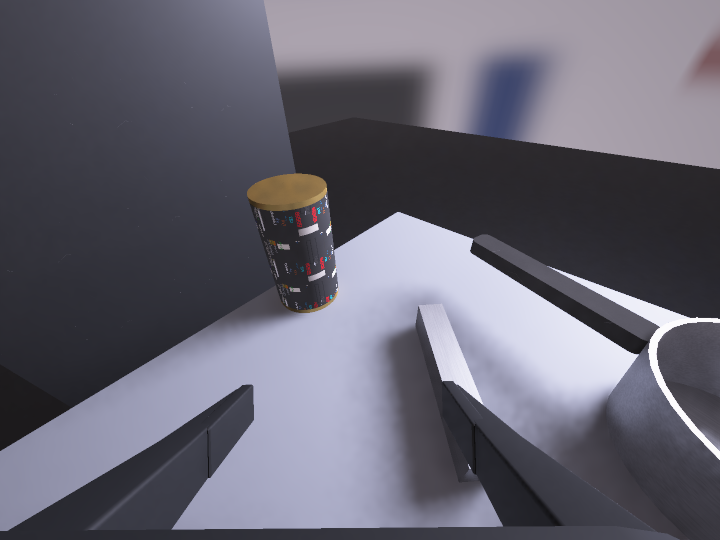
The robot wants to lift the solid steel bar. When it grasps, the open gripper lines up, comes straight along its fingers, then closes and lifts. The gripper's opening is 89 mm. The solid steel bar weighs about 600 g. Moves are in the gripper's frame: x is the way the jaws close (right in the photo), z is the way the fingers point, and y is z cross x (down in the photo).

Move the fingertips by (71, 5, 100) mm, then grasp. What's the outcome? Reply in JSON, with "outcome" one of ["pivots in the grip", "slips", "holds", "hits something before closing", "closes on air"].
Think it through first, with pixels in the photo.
Open fingertips: (386, 349) and (492, 346)
Their height above the table: 13 mm
Way in: clear.
The fingers overlap it by 33 mm from their tips.
Width at the pads: 23 mm
Once gripped, the pads press on it head-on.
Weight: about 600 g
Center of mass: (448, 376)
The pads can hold that.
Answer: {"outcome": "holds"}

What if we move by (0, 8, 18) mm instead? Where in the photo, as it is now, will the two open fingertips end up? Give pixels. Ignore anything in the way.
(268, 400) and (432, 398)

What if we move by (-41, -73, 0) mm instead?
(166, 251) and (351, 246)
